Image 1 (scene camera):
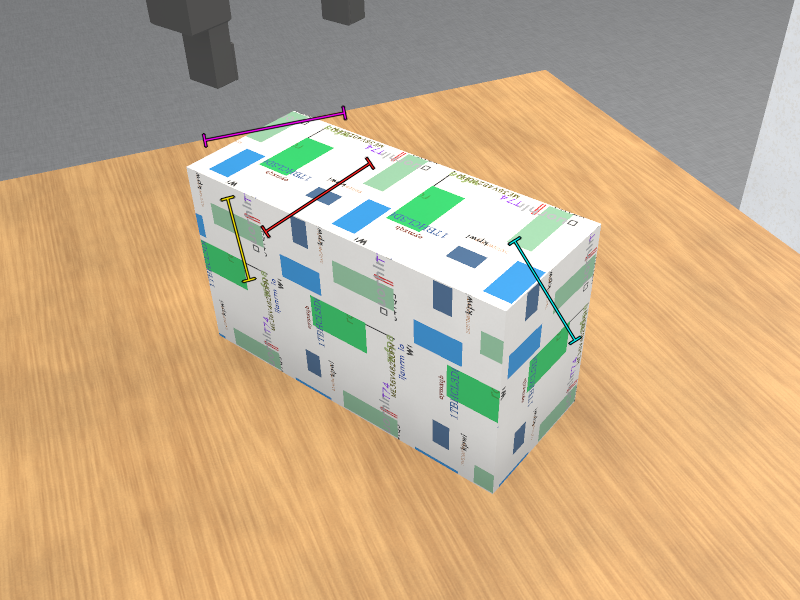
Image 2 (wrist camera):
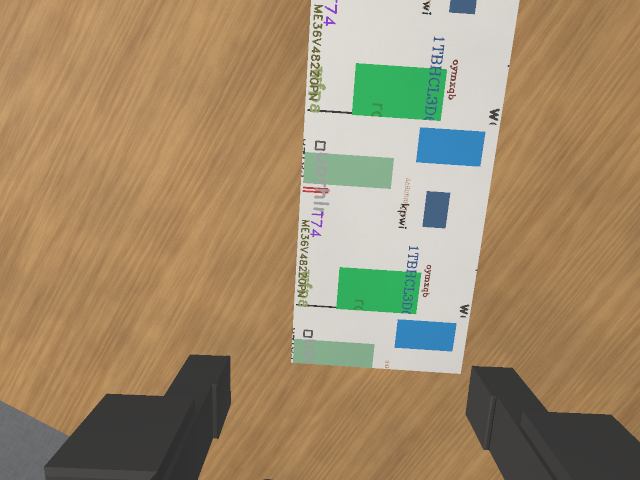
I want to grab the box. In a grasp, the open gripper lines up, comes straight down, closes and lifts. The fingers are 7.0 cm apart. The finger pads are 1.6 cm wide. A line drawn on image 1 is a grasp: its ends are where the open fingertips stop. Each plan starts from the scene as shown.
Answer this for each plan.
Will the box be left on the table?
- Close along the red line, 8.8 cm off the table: Yes
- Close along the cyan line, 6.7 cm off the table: Yes
